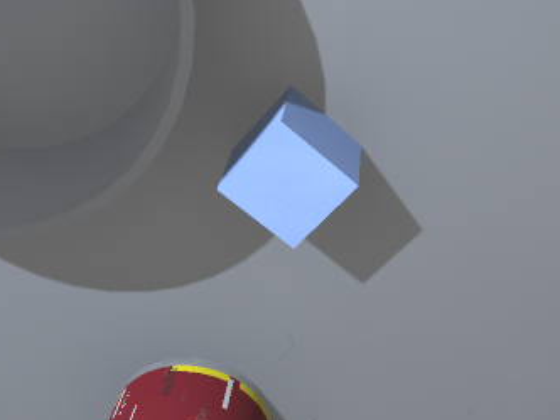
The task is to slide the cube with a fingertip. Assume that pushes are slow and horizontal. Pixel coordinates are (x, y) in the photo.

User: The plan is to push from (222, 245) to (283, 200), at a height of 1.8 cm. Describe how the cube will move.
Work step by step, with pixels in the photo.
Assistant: In the photo, it goes mostly right.
The center of mass is at (292, 166).
The push's line passes below the center of mass.
Pushing right, below the center of mass, turns it counterclockwise.
Answer: It slides, and turns counterclockwise by about 20° (seen from above).
